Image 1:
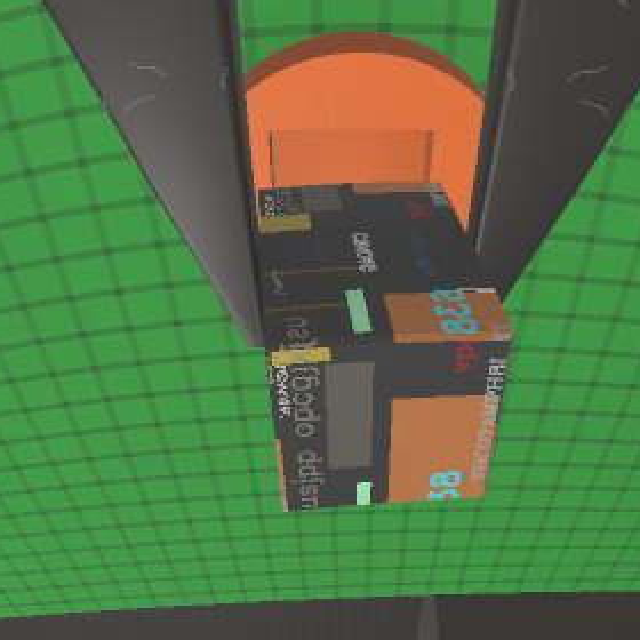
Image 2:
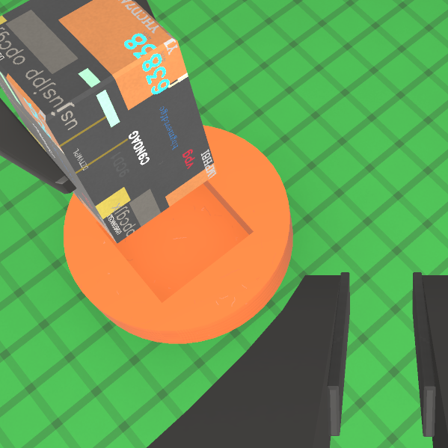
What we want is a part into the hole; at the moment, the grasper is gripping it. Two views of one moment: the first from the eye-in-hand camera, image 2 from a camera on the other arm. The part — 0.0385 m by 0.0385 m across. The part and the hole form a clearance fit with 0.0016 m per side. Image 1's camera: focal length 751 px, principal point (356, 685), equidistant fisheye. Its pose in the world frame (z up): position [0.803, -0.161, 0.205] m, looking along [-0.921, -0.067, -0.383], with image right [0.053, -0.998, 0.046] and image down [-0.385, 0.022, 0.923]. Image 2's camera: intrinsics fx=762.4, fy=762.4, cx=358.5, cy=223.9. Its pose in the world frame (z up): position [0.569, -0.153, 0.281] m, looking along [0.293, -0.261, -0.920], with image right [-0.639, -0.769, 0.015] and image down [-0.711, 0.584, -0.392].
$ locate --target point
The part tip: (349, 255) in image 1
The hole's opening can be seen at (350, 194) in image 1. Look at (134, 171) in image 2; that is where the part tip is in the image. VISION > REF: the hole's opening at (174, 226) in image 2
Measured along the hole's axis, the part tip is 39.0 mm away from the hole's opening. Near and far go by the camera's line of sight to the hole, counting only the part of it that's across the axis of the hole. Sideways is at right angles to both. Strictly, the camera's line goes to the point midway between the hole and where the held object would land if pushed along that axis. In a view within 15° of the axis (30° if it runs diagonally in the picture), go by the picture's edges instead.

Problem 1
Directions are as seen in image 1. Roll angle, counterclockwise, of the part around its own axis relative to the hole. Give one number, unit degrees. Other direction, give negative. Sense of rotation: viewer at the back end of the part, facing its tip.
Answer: +1

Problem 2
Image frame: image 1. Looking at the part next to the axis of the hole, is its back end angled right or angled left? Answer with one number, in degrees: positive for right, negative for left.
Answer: +4

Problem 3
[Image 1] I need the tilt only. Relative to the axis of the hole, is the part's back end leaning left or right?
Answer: right

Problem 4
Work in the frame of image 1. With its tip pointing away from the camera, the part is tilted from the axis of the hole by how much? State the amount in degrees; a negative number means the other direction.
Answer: +6

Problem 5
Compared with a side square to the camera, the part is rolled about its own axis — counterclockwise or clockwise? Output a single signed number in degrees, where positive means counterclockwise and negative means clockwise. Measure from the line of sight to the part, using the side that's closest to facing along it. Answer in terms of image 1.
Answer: -11

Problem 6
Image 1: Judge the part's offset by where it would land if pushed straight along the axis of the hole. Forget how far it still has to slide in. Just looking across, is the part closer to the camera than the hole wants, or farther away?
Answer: closer
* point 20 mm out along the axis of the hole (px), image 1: (353, 232)
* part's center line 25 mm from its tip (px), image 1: (362, 312)
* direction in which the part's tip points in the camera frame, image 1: [-0.11, -0.87, 0.48]
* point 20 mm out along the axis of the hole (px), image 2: (162, 204)
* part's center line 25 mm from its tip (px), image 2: (113, 124)
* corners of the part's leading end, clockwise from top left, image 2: (56, 169), (149, 109), (213, 174), (118, 241)
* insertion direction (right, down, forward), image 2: [-0.01, 0.39, 0.92]
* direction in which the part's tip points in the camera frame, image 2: [0.01, 0.50, 0.87]
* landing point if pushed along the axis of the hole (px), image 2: (161, 219)
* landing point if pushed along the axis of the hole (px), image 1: (343, 177)

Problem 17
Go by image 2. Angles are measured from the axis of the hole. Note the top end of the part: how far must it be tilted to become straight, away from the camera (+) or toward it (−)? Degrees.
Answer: -7°
